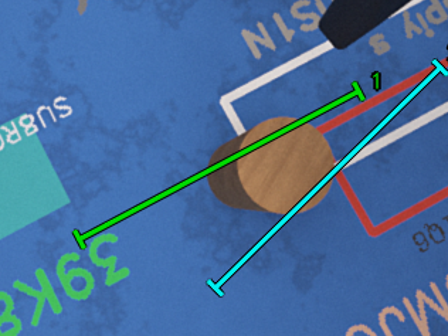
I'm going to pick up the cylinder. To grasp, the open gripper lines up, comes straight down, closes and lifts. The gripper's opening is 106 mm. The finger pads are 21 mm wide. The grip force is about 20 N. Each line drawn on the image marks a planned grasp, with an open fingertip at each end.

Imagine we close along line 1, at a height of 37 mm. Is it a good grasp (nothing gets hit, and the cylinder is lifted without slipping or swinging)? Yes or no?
Yes
